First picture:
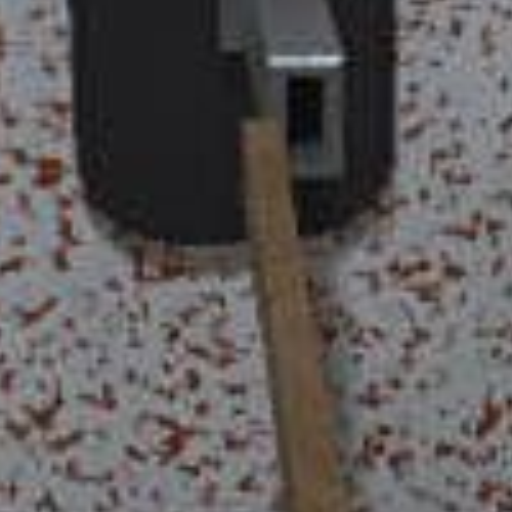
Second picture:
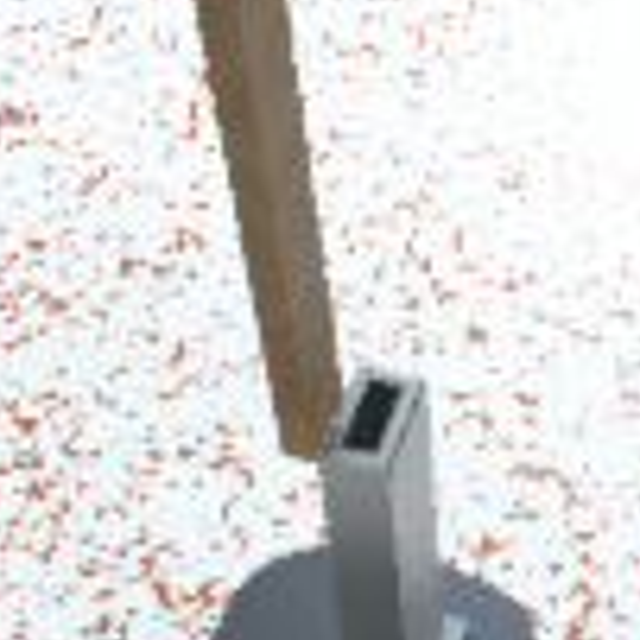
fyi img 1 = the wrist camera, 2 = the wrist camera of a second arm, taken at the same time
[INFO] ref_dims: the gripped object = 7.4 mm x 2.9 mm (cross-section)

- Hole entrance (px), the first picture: (306, 119)
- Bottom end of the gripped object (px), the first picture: (260, 162)
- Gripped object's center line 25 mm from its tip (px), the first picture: (281, 296)
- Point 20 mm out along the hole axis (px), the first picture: (330, 214)
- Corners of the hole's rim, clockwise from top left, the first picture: (287, 77), (325, 75), (326, 162), (288, 163)
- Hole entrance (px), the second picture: (372, 415)
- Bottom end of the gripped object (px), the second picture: (313, 425)
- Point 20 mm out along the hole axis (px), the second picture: (355, 243)
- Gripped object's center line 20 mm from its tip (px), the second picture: (284, 254)
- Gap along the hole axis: 1 mm
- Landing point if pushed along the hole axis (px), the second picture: (314, 434)
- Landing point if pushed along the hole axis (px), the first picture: (259, 156)
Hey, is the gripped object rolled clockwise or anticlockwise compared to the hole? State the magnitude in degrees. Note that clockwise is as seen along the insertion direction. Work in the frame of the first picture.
0°
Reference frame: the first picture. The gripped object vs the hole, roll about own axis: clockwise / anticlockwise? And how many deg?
0°
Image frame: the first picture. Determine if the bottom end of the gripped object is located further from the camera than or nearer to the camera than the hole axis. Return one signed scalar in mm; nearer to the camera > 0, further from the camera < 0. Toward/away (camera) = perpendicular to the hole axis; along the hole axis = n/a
-2
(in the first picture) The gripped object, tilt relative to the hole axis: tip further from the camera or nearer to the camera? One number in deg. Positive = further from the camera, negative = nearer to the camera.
-1
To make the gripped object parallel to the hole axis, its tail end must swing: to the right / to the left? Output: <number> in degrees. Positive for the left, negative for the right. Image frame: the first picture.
-1
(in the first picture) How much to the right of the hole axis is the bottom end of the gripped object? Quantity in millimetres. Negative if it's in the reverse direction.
-4
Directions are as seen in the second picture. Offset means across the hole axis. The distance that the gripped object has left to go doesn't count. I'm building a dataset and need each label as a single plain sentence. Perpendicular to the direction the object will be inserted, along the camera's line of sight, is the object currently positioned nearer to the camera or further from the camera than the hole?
It is positioned nearer to the camera.
